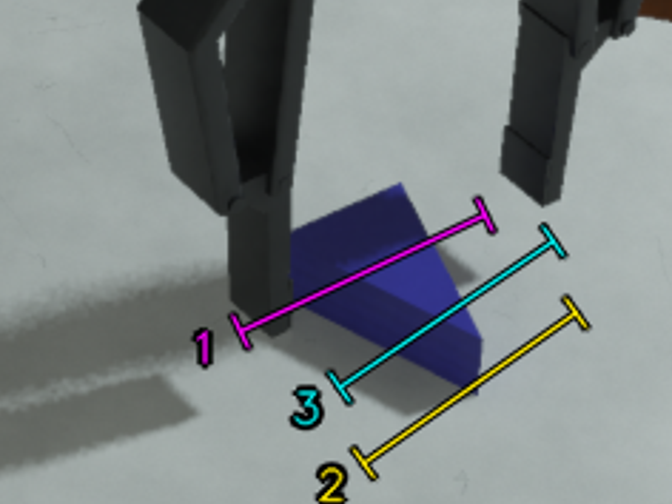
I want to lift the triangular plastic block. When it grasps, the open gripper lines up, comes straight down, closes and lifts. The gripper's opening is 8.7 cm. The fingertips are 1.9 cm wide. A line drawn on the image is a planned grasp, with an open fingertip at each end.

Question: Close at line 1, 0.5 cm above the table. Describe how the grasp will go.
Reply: It's held firmly, and lifts cleanly.
